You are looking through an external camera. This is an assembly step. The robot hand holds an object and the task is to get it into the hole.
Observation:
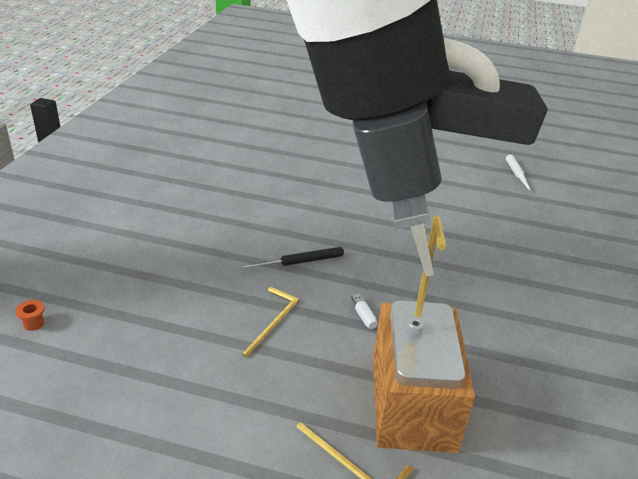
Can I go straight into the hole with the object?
Yes. It's lined up and straight, so guide it straight in.
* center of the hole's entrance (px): (416, 322)
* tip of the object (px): (417, 315)
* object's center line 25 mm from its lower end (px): (423, 288)
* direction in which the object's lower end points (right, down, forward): [-0.06, 0.81, 0.58]
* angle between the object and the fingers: 19°
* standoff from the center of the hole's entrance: 0.75 cm
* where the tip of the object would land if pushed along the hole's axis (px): (416, 322)
